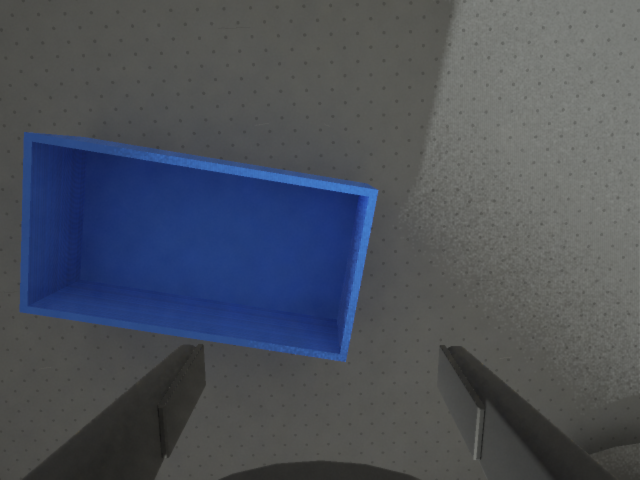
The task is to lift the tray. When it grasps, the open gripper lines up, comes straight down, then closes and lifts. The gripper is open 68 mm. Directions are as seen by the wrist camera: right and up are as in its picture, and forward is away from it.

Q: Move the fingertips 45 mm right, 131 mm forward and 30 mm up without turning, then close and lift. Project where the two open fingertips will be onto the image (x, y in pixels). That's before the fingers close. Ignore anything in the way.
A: (338, 250) and (450, 250)

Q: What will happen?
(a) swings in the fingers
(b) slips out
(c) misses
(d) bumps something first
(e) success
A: e

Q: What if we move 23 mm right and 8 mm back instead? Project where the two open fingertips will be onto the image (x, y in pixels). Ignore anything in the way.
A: (280, 372) and (530, 373)

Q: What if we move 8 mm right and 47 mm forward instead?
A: (257, 330) and (425, 330)
